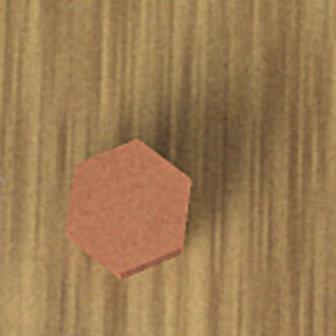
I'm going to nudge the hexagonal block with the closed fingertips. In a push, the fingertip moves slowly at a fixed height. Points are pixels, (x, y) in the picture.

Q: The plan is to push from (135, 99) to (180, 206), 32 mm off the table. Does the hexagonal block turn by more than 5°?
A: Yes.
